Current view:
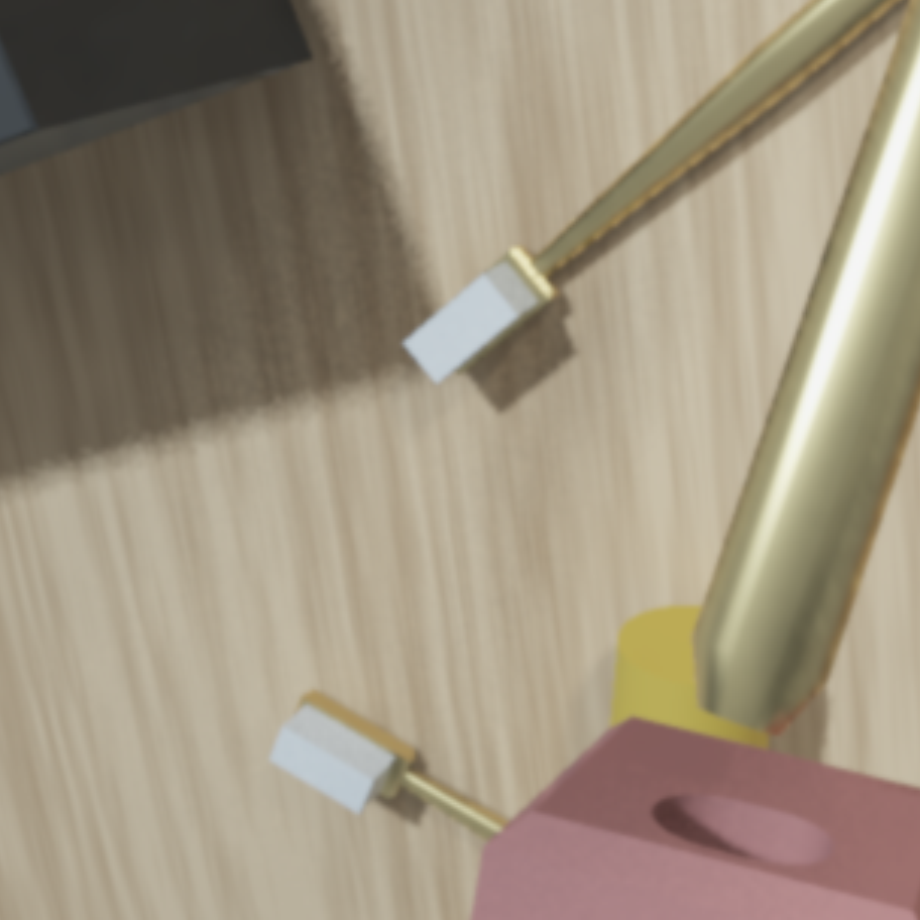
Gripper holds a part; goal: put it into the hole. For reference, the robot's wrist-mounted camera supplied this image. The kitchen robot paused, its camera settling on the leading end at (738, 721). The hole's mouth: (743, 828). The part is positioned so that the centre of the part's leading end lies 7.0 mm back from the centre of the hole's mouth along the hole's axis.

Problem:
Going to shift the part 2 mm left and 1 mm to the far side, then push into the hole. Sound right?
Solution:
No. That move goes the wrong way. Tilt the part's back end 7.9° left and 12.7° to the near side, pivoting on its leading end. Turn it 3.2° clockwise, as seen from its back end. Move the part 2 mm right and 1 mm to the far side. Then push it straight in.
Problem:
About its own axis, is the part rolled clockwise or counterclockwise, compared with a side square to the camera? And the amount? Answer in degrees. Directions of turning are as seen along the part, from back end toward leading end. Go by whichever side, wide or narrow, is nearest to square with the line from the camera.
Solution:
4.2° clockwise
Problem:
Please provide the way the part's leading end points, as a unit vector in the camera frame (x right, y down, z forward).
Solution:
[-0.32, 0.94, -0.09]
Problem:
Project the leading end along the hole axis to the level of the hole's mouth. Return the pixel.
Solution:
(717, 829)
